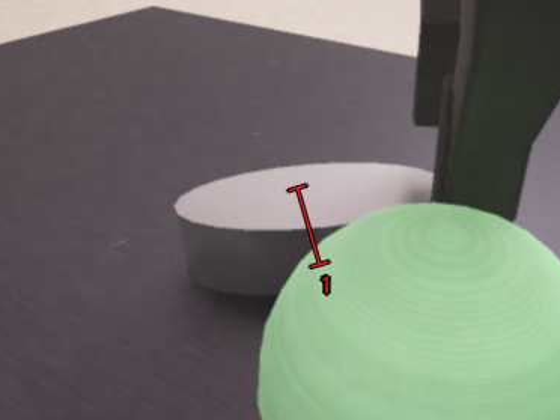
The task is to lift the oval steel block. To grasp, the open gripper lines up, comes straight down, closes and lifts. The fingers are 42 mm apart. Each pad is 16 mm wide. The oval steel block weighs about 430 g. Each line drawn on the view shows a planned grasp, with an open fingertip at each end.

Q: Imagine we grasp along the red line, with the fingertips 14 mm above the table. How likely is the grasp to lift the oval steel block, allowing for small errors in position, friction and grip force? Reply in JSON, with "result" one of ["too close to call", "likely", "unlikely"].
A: {"result": "likely"}
